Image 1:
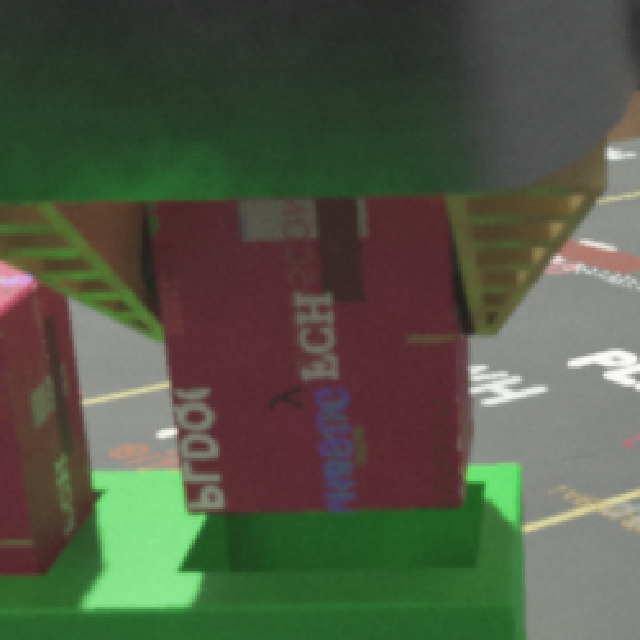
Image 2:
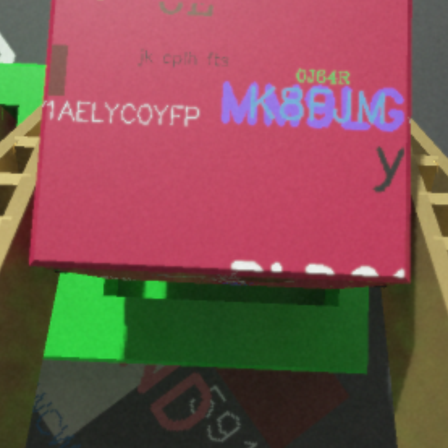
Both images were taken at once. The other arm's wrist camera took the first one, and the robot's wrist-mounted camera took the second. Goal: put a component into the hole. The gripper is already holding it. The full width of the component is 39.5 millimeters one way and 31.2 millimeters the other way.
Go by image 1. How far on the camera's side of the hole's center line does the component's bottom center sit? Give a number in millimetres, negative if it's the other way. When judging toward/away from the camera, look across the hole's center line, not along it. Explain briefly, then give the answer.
Bottom at (338, 474), hole at (340, 524)
Gap along the axis ≈ 7.7 mm
Pushed straight in, it lands at (341, 521)
Its miss has a component of 2.8 px further from the camera
Scale that way ≈ 2.44 px/mm
Offset = 2.8 / 2.44 = 1.1 mm
So: -1.1
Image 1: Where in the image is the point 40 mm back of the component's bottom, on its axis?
(315, 210)
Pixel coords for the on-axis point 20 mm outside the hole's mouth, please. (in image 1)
(331, 398)
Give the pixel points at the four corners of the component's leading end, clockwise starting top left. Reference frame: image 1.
(230, 443), (469, 437), (459, 508), (191, 515)
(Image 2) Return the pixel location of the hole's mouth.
(225, 206)
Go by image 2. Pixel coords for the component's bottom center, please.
(226, 194)
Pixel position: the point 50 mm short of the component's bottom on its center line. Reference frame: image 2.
(226, 141)
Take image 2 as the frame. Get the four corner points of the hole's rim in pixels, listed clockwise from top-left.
(116, 109), (342, 120), (338, 306), (103, 296)
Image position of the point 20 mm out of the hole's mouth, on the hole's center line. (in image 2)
(226, 191)
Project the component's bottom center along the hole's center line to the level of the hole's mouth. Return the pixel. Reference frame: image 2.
(225, 200)
